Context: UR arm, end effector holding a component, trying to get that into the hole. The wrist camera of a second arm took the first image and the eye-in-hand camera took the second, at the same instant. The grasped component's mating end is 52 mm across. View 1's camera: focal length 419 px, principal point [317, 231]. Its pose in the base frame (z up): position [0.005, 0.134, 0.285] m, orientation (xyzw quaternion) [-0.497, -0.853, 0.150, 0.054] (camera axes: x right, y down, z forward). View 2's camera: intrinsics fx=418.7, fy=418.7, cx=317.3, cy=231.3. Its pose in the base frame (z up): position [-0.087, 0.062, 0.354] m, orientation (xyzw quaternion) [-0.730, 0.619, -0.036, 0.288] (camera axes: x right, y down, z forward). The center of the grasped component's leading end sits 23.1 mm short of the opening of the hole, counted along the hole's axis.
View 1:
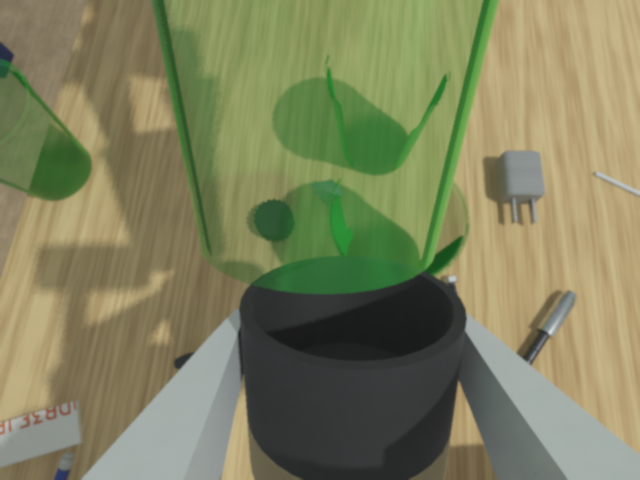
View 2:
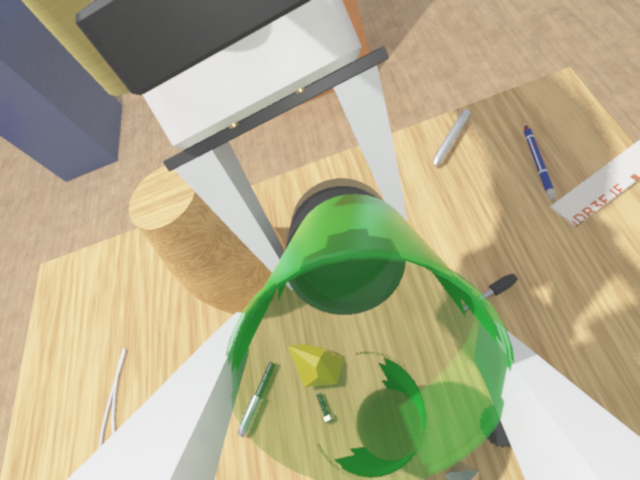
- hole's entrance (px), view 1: [350, 298]
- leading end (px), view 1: [318, 238]
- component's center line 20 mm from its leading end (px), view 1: [320, 150]
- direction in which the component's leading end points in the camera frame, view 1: [-0.02, 0.94, 0.35]
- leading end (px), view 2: [353, 251]
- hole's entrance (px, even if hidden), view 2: [344, 262]
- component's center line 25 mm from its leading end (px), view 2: [356, 277]
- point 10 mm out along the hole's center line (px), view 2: [345, 271]
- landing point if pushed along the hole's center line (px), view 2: [350, 232]
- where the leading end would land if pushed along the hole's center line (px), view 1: [318, 325]
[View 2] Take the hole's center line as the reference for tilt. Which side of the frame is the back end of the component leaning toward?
Left
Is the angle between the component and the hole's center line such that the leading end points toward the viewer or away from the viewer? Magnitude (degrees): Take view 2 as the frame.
away, 1°
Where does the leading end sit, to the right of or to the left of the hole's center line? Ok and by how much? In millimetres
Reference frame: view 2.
right, 4.7 mm
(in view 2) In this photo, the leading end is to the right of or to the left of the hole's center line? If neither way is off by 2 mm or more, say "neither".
right
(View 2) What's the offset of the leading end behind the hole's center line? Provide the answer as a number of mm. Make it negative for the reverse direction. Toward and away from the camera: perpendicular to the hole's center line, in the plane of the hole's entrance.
-15.6
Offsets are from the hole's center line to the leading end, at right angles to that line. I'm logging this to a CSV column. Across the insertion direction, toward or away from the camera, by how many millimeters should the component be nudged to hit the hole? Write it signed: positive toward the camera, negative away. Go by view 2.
-15.6
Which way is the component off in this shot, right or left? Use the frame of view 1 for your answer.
It's off to the left.
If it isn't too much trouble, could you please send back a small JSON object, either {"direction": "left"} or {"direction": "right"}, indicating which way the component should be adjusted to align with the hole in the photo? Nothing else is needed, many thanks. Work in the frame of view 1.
{"direction": "right"}
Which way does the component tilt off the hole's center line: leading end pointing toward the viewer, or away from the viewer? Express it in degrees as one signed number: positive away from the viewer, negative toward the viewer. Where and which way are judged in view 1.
+1
